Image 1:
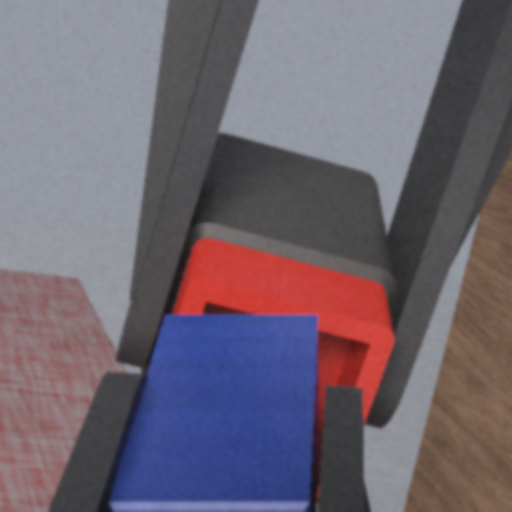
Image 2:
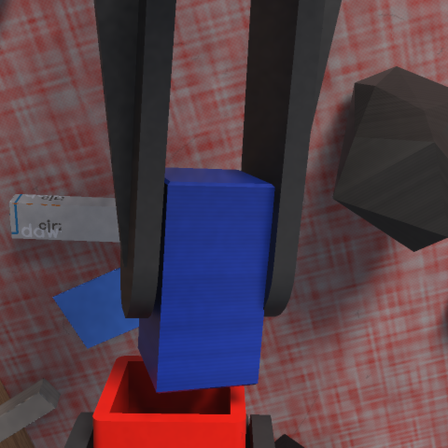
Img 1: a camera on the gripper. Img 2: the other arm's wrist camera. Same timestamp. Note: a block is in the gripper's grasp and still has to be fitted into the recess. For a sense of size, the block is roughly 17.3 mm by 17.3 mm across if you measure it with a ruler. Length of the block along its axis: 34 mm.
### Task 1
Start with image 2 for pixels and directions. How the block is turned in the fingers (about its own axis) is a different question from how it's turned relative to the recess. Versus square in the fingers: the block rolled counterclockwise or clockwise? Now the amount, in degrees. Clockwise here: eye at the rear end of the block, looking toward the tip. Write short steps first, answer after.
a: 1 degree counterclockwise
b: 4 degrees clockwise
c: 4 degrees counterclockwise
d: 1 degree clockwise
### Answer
Across its tip, its midline runs from [148, 370] to [238, 363]
Square in the fingers, that would run from [148, 369] to [239, 365]
So it's rolled about 4° counterclockwise
Final answer: c
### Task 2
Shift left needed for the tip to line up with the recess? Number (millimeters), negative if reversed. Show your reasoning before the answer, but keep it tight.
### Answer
Tip at [194, 367], recess at [174, 385]
Gap along the axis ≈ 6.0 mm
Pushed straight in, it lands at [194, 398]
Its miss has a component of 19.6 px right
Scale that way ≈ 5.51 px/mm
Offset = 19.6 / 5.51 = 3.6 mm
Final answer: +3.6
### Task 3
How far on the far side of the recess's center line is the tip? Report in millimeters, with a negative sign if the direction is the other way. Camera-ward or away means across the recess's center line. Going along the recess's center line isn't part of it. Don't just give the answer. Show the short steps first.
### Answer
Image 2: tip at [194, 367], recess at [174, 385]
Image 1: tip at [243, 380], recess at [264, 395]
Let g be the gap along the axis, d the offset away from image 2's camera, and s the offset to the right in image 2
s ≈ 3.6 mm
In image 2 it looks 3.0 mm out along the axis: 0.89 g + 0.45 d - 0.01 s = 3.0
In image 1 it looks -1.6 mm out along the axis: 0.54 g + 0.82 d - 0.17 s = -1.6
Solving: g = 6.0 mm, d = -5.2 mm
Final answer: -5.2
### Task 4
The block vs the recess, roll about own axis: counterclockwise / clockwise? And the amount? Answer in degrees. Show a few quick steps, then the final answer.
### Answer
Across its tip, its midline runs from [148, 370] to [238, 363]
Matched to the recess, that would run from [148, 364] to [240, 370]
So it's rolled about 18° counterclockwise
Final answer: Counterclockwise, 18 degrees
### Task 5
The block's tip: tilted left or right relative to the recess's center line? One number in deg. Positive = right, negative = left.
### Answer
-3
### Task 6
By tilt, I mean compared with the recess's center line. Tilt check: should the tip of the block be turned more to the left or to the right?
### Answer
right
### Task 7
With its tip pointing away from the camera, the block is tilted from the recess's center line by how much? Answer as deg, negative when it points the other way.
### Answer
0
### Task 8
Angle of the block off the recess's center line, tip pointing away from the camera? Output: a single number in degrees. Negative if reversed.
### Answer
0
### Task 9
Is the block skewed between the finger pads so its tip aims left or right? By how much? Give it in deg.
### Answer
Right, 1 degree
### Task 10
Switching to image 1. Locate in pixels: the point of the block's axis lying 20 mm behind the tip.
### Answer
[227, 489]
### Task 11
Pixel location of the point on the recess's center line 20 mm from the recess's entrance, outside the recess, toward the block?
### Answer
[261, 502]
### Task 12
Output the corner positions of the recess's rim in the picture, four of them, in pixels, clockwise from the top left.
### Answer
[205, 301], [371, 343], [320, 484], [159, 446]
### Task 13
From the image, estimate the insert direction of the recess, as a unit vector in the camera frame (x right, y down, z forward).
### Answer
[-0.05, -0.28, 0.96]
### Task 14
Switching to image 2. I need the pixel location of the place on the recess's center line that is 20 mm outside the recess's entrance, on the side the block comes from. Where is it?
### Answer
[175, 282]
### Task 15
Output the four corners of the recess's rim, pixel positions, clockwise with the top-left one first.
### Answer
[128, 361], [229, 362], [230, 414], [109, 413]
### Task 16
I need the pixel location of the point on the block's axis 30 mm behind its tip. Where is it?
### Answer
[205, 200]
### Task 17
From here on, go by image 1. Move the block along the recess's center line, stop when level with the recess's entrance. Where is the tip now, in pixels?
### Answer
[245, 352]
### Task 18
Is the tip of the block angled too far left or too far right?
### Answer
Too far right
